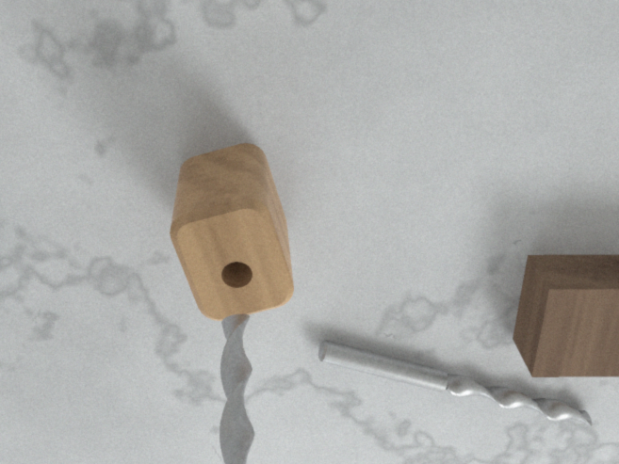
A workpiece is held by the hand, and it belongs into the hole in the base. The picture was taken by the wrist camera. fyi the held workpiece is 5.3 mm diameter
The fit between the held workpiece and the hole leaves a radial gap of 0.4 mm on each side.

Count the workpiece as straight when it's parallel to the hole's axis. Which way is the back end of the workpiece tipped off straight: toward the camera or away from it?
The back end is tipped away from the camera.
